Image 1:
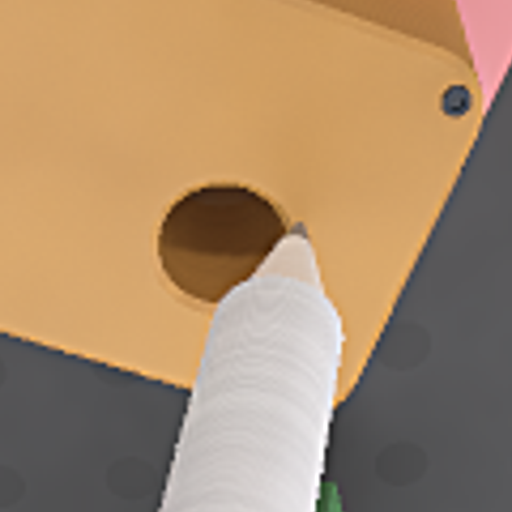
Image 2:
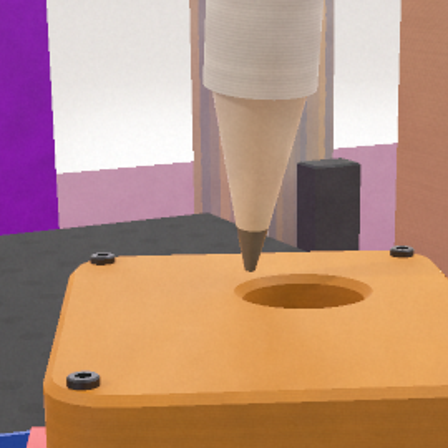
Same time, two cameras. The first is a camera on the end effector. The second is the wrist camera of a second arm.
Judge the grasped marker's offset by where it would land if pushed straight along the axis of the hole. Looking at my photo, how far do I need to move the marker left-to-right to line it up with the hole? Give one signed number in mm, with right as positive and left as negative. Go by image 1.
-11.5 mm

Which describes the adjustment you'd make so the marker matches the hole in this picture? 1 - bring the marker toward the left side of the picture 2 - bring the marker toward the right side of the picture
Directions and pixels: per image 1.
1

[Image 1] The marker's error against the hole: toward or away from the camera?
Toward

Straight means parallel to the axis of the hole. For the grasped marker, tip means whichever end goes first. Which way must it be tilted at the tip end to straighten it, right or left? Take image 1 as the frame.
left

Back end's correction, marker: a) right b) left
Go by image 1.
a
